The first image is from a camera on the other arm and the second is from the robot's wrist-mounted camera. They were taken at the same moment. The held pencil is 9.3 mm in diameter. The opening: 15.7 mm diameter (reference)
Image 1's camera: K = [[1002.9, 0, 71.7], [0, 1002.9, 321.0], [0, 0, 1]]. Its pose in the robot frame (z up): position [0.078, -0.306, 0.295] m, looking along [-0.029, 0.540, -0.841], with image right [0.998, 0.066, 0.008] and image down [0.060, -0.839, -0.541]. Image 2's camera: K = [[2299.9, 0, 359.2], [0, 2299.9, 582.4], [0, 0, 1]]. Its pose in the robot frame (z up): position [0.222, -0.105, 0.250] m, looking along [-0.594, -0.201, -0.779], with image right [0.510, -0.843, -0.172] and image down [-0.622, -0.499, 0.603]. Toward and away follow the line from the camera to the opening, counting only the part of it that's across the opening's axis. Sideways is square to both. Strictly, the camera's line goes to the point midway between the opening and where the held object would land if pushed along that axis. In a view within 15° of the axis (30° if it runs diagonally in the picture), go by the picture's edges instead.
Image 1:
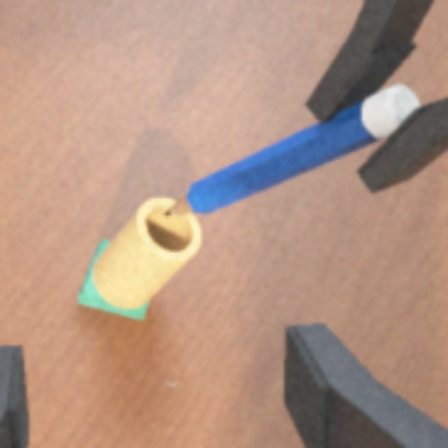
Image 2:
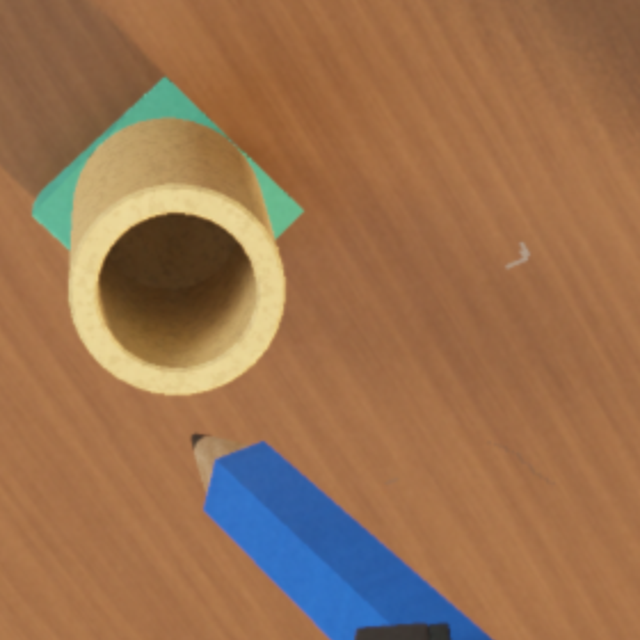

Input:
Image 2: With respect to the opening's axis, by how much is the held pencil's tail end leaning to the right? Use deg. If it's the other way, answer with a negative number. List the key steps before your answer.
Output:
Leading end at (195, 437)
30 mm back along its center line: (304, 540)
If it were straight, that would be at (208, 554)
The difference has a component of 97.1 px to the right
At about 12.16 px/mm, that's 97.1 / 12.16 = 8.0 mm
Its tail end leans asin(8.0 / 30) = 15° that way, so its leading end points to the left
So: 15
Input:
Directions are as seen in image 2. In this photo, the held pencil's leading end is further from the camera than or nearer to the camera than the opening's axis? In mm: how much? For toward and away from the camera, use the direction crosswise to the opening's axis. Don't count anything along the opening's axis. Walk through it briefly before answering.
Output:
Image 2: leading end at (195, 437), opening at (177, 292)
Image 1: leading end at (165, 214), opening at (170, 228)
Let g be the gap along the axis, d the offset away from image 2's camera, and s the offset to the right in image 2
s ≈ 0.2 mm
In image 2 it looks 13.7 mm out along the axis: 0.26 g + 0.97 d = 13.7
In image 1 it looks 1.9 mm out along the axis: 0.65 g - 0.71 d - 0.27 s = 1.9
Solving: g = 14.3 mm, d = 10.3 mm
So: 10.3 mm further
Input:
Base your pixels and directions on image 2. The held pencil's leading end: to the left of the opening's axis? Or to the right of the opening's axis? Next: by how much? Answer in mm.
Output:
0.2 mm right
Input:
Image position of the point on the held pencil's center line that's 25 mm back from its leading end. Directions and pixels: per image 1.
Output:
(219, 189)
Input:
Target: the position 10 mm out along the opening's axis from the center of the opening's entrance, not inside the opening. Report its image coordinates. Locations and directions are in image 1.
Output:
(185, 211)
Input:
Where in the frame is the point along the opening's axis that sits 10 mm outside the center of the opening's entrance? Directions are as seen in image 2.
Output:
(180, 319)
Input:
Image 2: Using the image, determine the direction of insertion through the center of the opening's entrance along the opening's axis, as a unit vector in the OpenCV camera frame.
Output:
[-0.10, -0.38, 0.92]
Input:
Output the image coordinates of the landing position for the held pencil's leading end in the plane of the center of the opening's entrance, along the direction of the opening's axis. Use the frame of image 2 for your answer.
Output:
(190, 392)
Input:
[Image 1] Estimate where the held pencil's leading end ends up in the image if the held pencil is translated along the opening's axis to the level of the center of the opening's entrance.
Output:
(143, 238)
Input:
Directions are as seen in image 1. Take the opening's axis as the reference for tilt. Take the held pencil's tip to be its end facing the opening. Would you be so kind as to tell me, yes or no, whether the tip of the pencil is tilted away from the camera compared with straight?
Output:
Yes
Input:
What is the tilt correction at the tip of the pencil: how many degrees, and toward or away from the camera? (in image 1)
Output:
6° toward the camera
